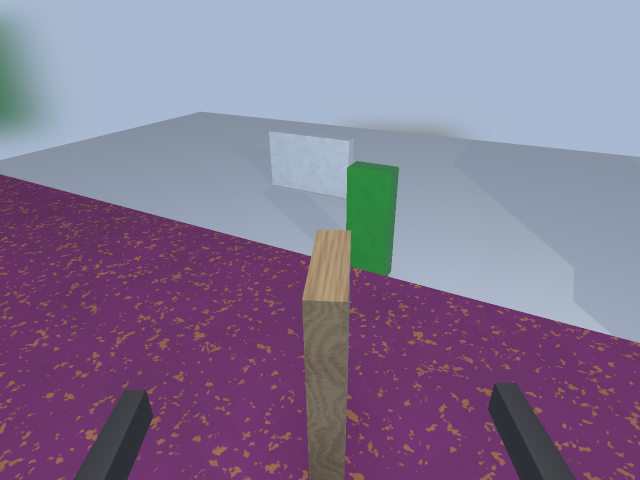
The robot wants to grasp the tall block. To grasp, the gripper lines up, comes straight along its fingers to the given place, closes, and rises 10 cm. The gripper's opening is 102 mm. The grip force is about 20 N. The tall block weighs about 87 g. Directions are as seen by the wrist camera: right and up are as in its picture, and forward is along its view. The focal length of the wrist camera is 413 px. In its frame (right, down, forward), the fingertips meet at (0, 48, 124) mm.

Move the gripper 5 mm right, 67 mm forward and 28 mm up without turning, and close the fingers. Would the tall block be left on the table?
No.

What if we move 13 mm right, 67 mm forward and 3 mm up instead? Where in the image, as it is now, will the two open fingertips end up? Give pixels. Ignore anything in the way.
(237, 340) and (458, 335)

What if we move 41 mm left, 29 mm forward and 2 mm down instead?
(70, 377) and (347, 372)

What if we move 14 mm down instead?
(149, 450) and (491, 443)

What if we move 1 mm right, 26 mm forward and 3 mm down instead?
(182, 382) and (463, 377)

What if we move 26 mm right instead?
(236, 403) and (577, 396)

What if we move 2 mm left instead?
(143, 403) and (484, 396)
